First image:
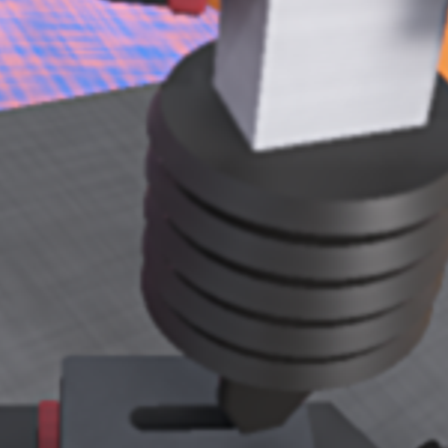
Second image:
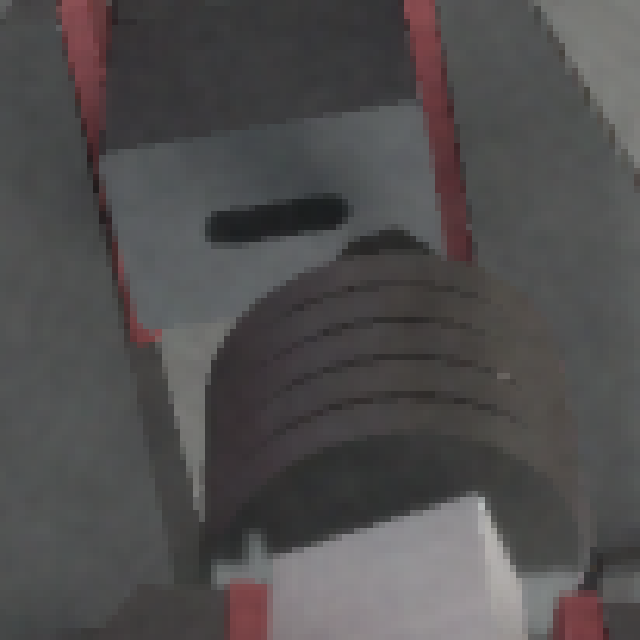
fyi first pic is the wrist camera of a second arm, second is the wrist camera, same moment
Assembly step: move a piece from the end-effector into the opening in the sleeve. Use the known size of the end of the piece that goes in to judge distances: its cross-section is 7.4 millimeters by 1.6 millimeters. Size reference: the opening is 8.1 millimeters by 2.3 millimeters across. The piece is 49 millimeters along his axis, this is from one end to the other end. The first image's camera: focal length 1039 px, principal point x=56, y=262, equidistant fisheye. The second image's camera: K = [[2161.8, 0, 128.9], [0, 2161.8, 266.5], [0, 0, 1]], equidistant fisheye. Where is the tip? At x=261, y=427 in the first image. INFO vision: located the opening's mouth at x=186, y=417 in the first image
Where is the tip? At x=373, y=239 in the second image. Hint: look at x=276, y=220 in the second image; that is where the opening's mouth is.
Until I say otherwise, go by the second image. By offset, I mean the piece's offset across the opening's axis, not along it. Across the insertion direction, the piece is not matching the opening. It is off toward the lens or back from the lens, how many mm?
Back from the lens, 1.2 mm.
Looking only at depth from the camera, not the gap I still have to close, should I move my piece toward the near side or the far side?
Toward the near side.
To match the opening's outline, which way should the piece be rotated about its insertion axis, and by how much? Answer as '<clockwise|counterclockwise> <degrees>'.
clockwise 13
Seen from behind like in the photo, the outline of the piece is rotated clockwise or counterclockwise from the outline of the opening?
counterclockwise
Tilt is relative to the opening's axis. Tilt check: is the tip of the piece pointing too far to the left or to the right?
right
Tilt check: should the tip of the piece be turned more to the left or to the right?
left
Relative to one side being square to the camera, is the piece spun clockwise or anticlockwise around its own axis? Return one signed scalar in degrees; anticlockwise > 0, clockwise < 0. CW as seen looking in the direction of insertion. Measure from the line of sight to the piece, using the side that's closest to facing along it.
+17
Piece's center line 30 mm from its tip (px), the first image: x=326, y=55
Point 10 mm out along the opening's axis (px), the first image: x=200, y=321
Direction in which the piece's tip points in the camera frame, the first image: [0.03, 0.72, 0.69]
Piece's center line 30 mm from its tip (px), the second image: x=401, y=616
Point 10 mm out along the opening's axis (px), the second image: x=283, y=325
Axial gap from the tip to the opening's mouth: 0.9 mm
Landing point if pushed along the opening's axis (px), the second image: x=372, y=230
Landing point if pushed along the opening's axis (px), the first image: x=259, y=434
